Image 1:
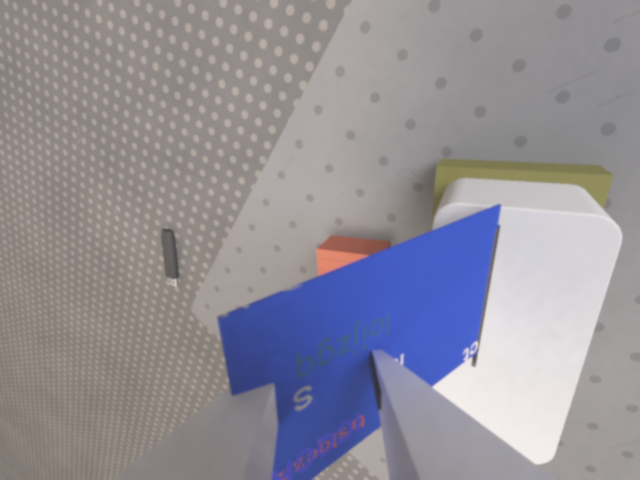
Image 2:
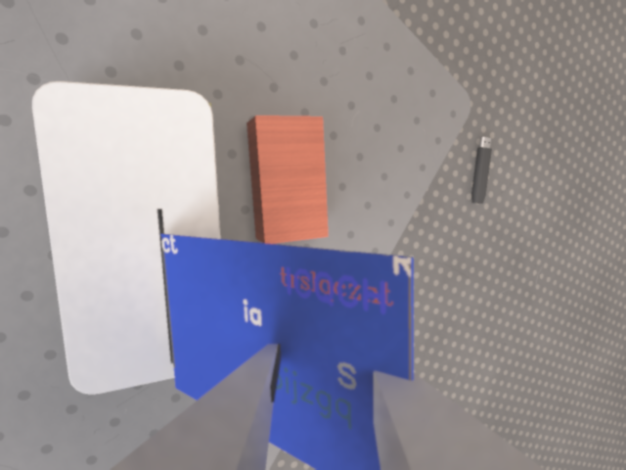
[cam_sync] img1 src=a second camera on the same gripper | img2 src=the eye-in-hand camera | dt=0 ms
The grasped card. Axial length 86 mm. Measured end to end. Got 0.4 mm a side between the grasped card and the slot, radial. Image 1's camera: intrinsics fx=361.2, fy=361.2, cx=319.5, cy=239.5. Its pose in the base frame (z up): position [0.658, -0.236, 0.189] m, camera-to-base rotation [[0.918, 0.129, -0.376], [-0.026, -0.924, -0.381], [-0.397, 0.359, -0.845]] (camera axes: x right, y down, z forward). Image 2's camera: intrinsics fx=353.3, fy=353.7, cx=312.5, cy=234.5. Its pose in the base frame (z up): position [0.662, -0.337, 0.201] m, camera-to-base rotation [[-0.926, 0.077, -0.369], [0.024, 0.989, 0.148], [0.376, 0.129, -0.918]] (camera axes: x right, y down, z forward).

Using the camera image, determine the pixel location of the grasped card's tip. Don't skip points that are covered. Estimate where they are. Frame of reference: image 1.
[487, 284]
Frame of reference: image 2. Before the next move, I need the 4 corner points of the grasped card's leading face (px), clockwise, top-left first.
[161, 238], [163, 237], [177, 383], [174, 384]
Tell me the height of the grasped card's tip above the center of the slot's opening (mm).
2.6
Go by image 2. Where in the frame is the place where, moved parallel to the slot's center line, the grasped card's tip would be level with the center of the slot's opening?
[169, 310]
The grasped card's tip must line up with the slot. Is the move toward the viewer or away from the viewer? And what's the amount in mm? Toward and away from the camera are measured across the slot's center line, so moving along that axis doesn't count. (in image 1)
7.8 mm away
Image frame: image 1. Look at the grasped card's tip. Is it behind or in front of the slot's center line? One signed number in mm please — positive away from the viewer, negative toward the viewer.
-7.8
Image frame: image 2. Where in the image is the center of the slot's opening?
[166, 288]
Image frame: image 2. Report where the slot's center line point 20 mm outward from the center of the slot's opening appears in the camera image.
[166, 306]
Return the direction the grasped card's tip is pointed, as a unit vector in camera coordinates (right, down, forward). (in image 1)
[0.80, -0.27, 0.54]
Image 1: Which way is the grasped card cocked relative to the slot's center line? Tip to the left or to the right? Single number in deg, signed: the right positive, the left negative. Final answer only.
30
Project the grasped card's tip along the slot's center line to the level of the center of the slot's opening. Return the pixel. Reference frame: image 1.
[487, 281]
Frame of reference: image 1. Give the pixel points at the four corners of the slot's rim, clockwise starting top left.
[494, 226], [500, 226], [476, 366], [471, 364]
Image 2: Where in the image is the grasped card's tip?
[169, 312]
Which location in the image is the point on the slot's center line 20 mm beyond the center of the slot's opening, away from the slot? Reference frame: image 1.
[483, 337]
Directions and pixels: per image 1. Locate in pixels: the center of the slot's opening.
[484, 301]
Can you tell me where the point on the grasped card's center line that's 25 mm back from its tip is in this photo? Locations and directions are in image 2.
[214, 328]
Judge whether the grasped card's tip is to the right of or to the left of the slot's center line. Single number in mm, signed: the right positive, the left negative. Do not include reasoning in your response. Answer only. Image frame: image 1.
0.7
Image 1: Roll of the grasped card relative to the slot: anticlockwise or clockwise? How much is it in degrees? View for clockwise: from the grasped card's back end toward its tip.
0 deg
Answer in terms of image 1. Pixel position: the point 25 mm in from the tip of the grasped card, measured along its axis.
[438, 314]
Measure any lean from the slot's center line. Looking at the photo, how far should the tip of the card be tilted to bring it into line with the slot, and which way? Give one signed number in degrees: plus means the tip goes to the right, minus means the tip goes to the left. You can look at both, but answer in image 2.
30°
